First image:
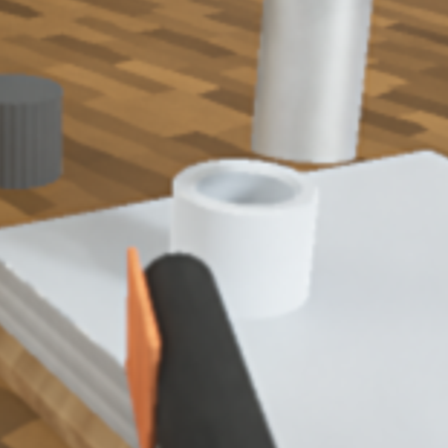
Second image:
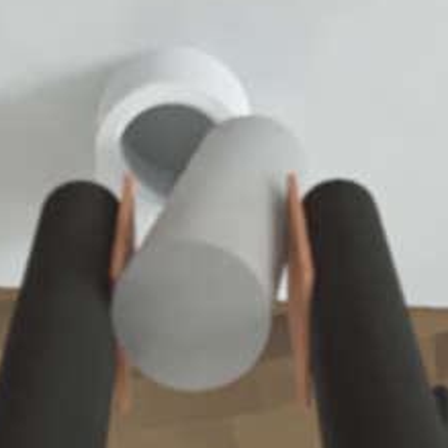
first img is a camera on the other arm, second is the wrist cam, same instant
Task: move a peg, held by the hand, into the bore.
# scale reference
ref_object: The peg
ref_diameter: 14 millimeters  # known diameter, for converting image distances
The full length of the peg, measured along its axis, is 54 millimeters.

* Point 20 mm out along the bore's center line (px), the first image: (257, 44)
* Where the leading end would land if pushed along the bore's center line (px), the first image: (297, 205)
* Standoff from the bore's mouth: 7.6 mm

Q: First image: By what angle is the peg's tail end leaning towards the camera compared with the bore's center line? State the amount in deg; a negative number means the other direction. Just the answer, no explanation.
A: -10

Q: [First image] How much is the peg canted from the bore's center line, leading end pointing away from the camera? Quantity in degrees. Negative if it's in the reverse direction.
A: -10
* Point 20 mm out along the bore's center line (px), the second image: (169, 217)
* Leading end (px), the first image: (302, 152)
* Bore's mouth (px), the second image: (172, 158)
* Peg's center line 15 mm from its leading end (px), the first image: (313, 38)
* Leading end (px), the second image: (251, 169)
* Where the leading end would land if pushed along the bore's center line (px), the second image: (249, 149)

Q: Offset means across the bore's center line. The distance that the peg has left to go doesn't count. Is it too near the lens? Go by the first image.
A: Yes

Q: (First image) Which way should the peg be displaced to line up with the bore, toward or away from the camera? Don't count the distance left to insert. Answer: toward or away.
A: away
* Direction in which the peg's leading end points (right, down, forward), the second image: [0.03, -0.31, 0.95]
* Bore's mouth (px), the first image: (245, 184)
